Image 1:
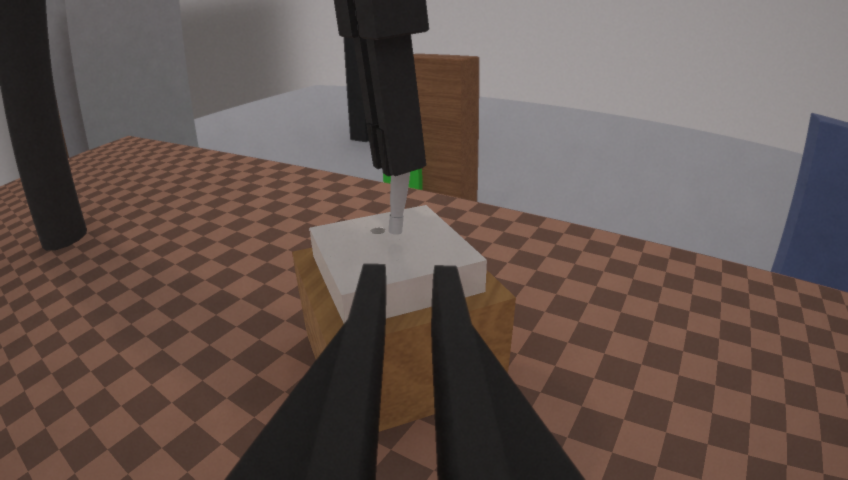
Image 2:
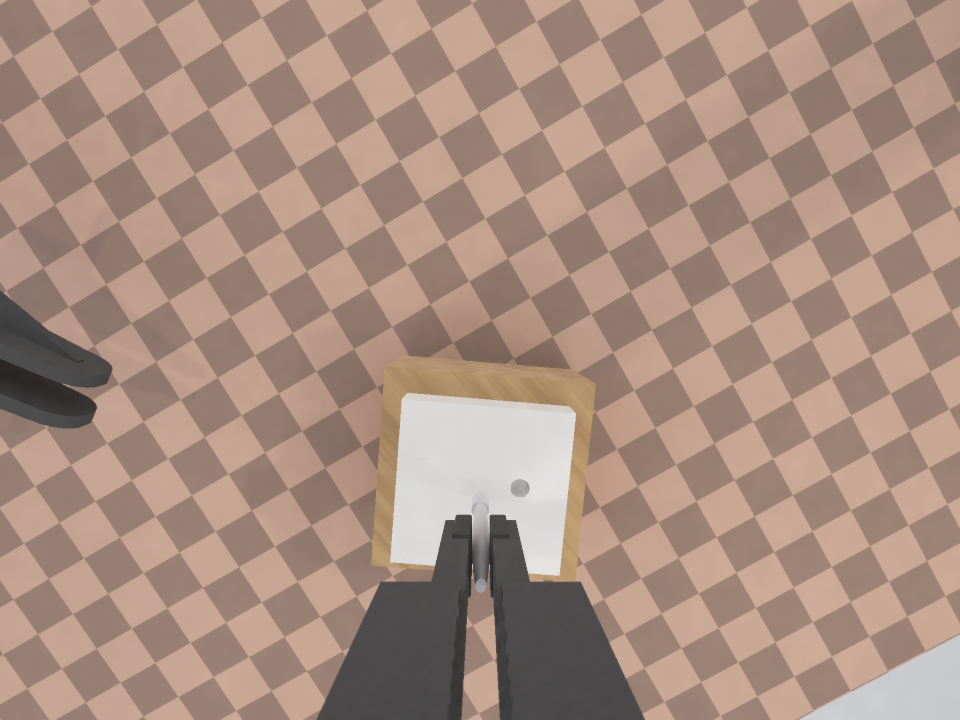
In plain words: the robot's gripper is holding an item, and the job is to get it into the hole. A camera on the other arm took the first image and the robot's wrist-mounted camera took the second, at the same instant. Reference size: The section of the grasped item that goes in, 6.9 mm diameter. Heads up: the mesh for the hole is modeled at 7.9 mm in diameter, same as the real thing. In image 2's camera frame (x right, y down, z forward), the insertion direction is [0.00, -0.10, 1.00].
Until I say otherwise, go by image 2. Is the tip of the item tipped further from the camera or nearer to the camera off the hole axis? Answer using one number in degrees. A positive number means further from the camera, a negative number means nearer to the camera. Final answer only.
-8

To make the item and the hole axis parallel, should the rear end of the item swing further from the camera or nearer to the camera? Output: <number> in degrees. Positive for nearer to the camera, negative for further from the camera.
8
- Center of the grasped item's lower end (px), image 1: [395, 231]
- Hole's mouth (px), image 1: [378, 230]
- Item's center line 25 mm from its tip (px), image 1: [399, 183]
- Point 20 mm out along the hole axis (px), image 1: [375, 195]
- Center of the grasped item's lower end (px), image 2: [480, 499]
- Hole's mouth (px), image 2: [519, 488]
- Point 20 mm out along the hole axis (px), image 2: [523, 505]
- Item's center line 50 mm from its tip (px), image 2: [480, 574]
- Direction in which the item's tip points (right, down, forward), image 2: [-0.01, -0.24, 0.97]
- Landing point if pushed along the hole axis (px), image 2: [480, 494]
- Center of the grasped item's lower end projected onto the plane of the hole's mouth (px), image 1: [395, 242]
